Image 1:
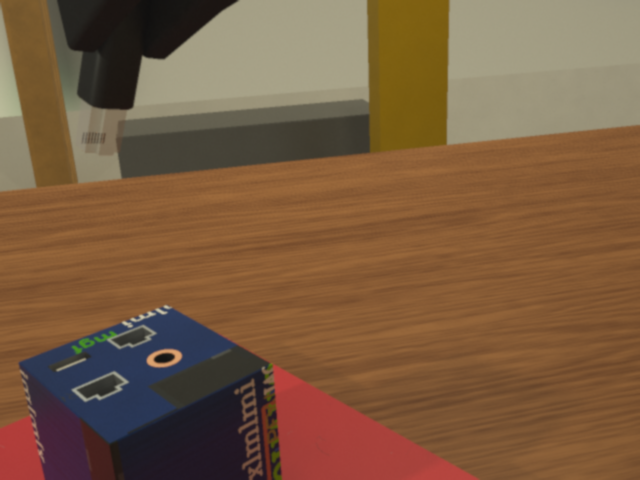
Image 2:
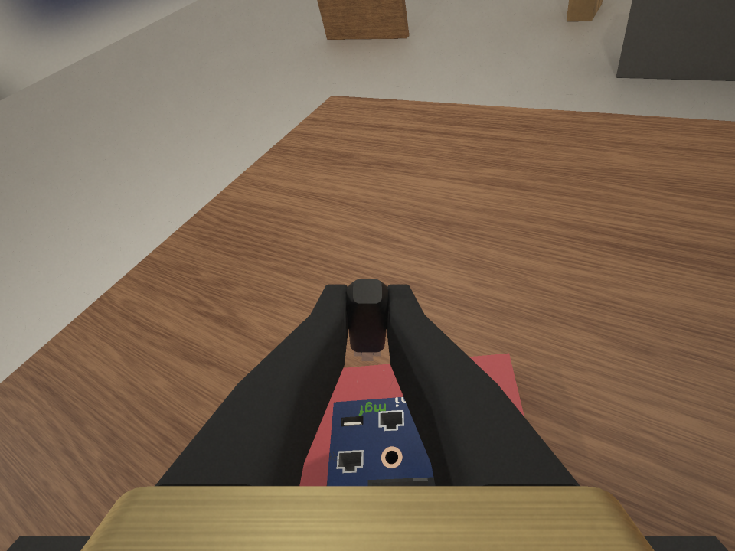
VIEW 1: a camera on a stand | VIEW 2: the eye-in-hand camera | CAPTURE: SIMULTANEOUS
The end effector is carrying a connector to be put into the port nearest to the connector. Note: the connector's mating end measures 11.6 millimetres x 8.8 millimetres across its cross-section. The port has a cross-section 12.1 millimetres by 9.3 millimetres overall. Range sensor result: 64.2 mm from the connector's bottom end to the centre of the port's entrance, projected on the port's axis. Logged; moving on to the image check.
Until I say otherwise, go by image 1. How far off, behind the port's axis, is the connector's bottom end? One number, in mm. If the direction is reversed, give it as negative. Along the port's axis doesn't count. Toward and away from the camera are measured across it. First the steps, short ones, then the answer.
Image 1: bottom at (97, 148), port at (131, 336)
Image 2: bottom at (367, 349), port at (391, 418)
Let g be the gap along the axis, d the offset away from image 1's camera, and s the offset to the right in image 1
s ≈ -1.4 mm
In image 1 it looks 58.4 mm out along the axis: 0.89 g + 0.45 d = 58.4
In image 2 it looks 1.0 mm across the axis (right is positive): 0.69 d + 0.72 s = 1.0
Solving: g = 64.1 mm, d = 2.9 mm
Answer: 2.9
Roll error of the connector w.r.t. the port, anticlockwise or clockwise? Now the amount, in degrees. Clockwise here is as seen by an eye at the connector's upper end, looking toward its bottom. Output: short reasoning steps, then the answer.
Across its bottom, its midline runs from (79, 148) to (114, 148)
Matched to the port, that would run from (79, 148) to (114, 148)
So it's rolled about 0°
Answer: 0°
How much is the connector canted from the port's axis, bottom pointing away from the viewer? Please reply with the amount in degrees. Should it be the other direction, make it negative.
8
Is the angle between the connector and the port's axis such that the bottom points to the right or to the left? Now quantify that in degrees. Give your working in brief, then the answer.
Bottom at (97, 148)
30 mm back along its center line: (112, 52)
If it were straight, that would be at (81, 48)
The difference has a component of 30.2 px to the right
At about 3.56 px/mm, that's 30.2 / 3.56 = 8.5 mm
Its upper end leans asin(8.5 / 30) = 16° that way, so its bottom points to the left
Answer: 16° left
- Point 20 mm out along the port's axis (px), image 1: (123, 282)
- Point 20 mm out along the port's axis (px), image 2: (384, 401)
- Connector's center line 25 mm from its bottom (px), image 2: (367, 327)
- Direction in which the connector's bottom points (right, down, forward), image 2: [0.00, 0.49, 0.87]
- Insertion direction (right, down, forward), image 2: [0.20, 0.67, 0.71]
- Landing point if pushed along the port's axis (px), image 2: (390, 413)
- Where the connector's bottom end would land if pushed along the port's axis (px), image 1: (127, 333)
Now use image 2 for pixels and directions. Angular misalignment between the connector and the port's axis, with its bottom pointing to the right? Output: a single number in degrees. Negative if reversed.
-7
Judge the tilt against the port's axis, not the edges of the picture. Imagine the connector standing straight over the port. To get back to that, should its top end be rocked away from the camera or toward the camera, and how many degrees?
Away from the camera, 17 degrees.
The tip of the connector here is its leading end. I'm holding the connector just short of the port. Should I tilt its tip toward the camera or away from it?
Toward the camera.
